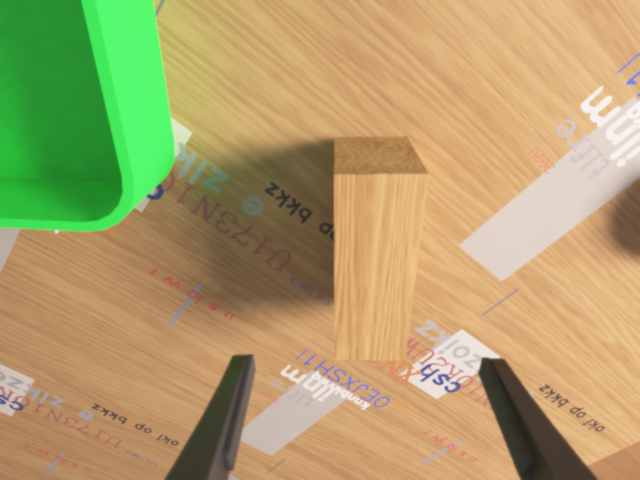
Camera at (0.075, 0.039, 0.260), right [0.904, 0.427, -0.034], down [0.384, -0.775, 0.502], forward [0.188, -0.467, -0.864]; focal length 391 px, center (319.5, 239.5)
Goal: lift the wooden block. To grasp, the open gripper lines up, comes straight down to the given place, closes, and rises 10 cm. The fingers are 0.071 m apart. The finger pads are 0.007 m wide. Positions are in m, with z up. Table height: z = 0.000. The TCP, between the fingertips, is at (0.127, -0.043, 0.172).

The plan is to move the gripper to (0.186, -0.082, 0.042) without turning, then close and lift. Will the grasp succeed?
No

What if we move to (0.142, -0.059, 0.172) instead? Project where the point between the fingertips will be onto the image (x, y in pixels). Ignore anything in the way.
(382, 406)

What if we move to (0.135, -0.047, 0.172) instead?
(379, 378)

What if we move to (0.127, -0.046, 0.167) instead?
(359, 358)
